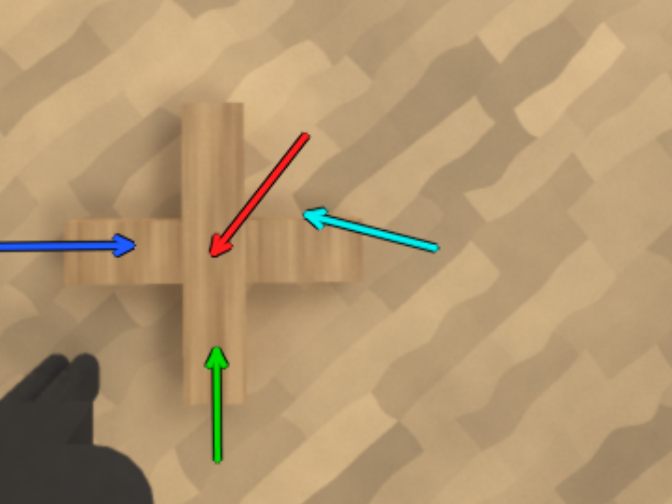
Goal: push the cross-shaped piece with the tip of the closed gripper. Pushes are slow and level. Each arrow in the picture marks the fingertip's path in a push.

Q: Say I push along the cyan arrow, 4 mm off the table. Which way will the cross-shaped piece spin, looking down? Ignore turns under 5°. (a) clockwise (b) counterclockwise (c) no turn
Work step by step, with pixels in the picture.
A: The push goes from [435, 248] to [307, 214].
In the picture, it goes mostly left.
The center of mass is at [214, 249].
The push's line passes above the center of mass.
Pushing left, above the center of mass, turns it counterclockwise.
Answer: b
